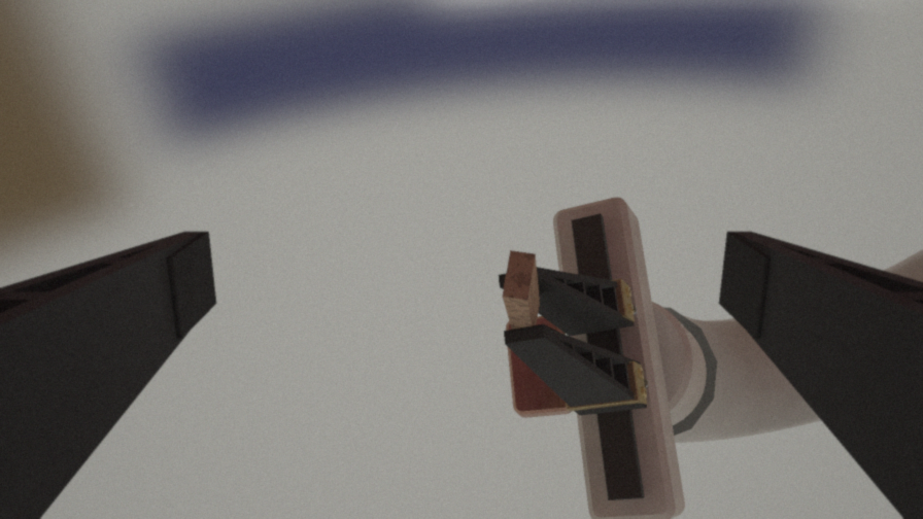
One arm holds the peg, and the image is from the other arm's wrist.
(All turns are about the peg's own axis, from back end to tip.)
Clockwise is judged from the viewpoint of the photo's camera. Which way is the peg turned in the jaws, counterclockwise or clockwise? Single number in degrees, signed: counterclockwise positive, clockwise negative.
-15.0

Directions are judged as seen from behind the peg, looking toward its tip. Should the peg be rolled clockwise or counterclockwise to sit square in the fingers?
Clockwise

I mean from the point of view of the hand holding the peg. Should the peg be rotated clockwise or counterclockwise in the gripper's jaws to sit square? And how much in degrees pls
Clockwise, 15.0°

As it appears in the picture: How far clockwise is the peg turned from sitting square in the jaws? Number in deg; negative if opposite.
15.0
